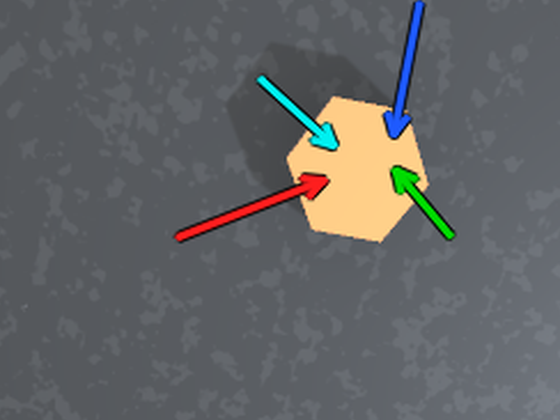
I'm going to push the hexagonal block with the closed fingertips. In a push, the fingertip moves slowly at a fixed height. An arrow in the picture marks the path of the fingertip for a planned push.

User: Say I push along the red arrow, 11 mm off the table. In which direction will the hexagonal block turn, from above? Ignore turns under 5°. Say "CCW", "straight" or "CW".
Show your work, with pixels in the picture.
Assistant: The push goes from (179, 236) to (323, 180).
In the picture, it goes mostly right.
The center of mass is at (356, 169).
The push's line passes through the center of mass.
Pushing right, through the center of mass, slides it with almost no turn.
Answer: straight
